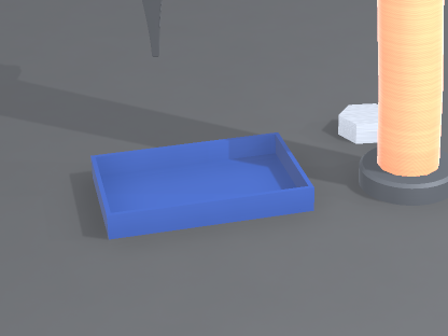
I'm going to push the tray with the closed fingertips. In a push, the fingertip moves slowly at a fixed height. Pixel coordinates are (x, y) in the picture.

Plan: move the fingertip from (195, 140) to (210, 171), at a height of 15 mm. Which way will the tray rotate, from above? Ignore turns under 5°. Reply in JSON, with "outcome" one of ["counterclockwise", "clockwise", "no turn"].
{"outcome": "clockwise"}
